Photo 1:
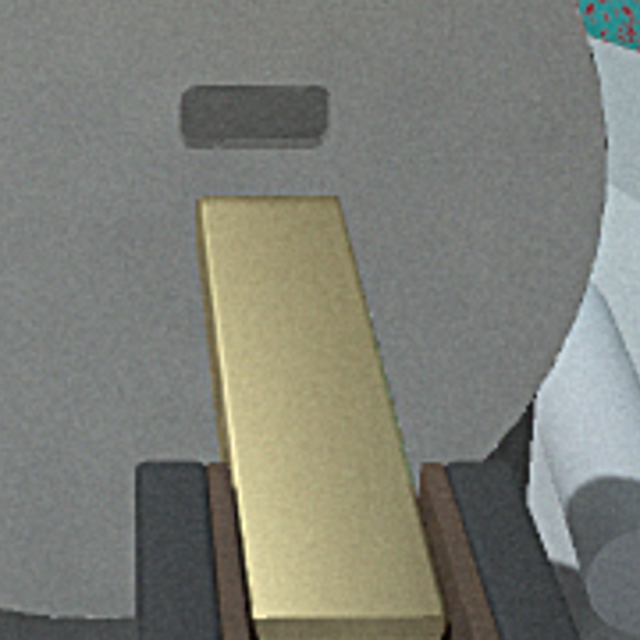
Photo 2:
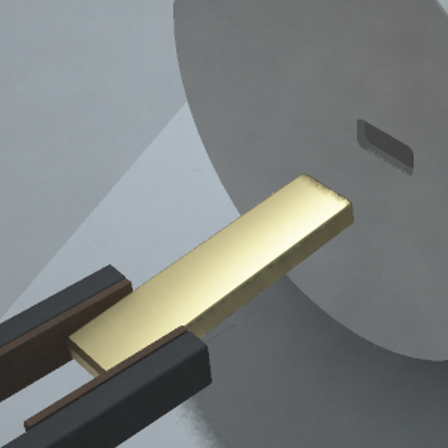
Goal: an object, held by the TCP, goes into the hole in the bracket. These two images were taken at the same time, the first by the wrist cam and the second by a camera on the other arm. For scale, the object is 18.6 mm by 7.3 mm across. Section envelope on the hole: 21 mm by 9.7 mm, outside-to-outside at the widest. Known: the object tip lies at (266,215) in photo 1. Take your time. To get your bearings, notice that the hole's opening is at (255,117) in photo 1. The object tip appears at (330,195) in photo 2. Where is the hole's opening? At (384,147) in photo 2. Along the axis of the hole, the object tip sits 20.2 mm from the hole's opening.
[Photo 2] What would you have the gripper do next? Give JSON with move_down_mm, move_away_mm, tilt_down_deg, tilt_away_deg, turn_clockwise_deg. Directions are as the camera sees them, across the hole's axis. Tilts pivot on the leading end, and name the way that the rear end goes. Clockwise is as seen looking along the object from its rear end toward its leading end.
{"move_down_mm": -3.2, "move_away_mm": -3.5, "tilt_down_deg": -3, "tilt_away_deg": -2, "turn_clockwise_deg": 0}
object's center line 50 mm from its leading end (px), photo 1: (313,467)
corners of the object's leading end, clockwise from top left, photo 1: (204,198), (330,197), (328,231), (203,232)
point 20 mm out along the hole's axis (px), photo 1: (267,181)
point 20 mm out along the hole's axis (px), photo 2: (330,180)
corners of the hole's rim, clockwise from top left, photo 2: (356,116), (414,149), (412,178), (357,145)
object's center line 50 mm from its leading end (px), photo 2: (181,303)
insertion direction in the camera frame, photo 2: [0.70, -0.51, 0.50]
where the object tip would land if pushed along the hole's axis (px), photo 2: (384,161)
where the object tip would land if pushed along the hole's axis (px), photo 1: (254,148)
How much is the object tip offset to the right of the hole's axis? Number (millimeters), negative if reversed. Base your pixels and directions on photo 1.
-1
